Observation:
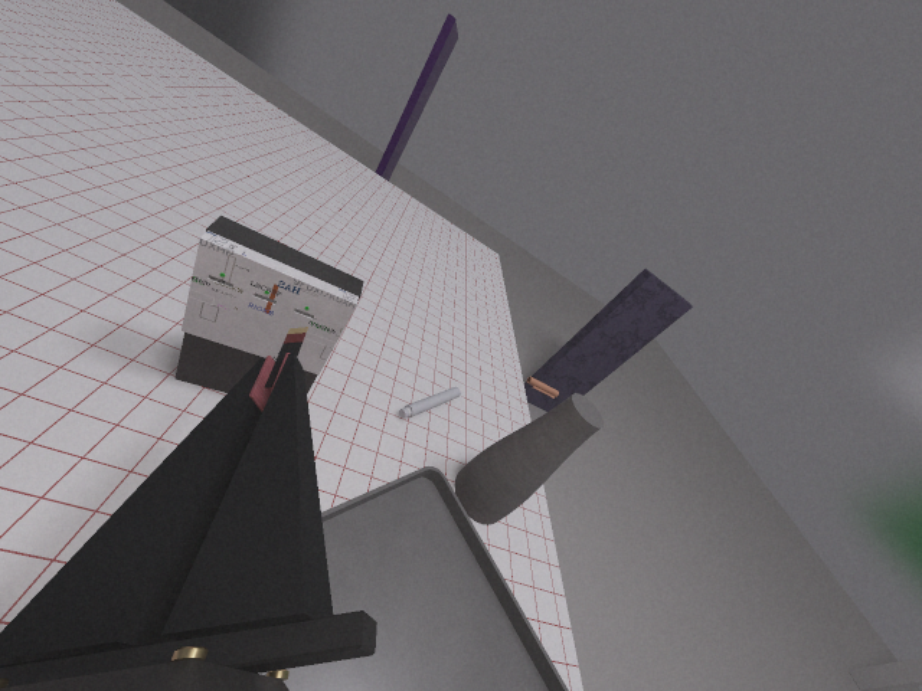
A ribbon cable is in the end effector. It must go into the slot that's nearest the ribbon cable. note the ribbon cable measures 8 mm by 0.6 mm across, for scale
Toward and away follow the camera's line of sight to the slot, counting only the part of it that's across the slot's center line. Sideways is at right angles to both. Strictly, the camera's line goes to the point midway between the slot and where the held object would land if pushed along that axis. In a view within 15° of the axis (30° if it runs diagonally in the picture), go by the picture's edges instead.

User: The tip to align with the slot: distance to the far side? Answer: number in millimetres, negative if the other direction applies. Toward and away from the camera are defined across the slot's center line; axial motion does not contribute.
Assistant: +6.3

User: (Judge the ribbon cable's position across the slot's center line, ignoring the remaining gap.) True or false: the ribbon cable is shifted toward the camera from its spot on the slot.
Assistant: True
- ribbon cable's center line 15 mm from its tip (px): (289, 350)
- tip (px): (298, 328)
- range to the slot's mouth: 18.7 cm

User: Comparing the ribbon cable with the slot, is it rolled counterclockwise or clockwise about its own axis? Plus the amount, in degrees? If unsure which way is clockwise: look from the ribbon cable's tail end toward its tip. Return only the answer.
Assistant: counterclockwise, 36 degrees
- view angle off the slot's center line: 39 degrees
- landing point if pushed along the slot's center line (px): (308, 304)
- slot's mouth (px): (304, 314)
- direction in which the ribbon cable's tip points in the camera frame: [-0.10, -0.66, 0.75]

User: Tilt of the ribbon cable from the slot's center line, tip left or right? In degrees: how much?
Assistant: 0 degrees
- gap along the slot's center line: 18.4 mm
